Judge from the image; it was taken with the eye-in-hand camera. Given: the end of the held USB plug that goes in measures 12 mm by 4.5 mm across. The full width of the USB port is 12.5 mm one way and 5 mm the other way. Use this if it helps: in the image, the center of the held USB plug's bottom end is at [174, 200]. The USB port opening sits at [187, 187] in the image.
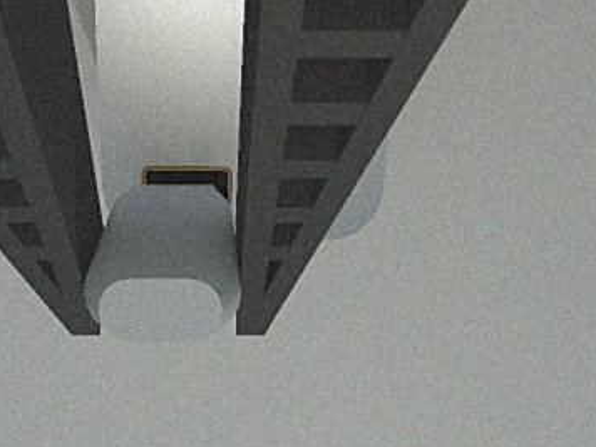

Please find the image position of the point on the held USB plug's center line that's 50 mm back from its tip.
[161, 304]

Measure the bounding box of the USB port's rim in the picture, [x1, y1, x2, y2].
[145, 170, 228, 203]

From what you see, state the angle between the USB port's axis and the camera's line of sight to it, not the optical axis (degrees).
13 degrees

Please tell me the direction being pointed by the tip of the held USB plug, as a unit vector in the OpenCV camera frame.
[0.00, -0.44, 0.90]

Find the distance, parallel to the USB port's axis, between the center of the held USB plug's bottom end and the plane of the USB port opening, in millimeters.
Can't tell exactly when looking along the axis: about 4 to 21 mm. A look from the side would settle it.

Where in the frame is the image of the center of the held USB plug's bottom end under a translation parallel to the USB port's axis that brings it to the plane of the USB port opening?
[175, 189]

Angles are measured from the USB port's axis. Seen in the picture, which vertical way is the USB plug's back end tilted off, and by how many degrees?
Up, 2°

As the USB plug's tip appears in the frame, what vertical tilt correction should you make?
Tip tilted up

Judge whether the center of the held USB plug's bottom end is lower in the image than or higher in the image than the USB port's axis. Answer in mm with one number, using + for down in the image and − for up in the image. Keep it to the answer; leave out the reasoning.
0.4
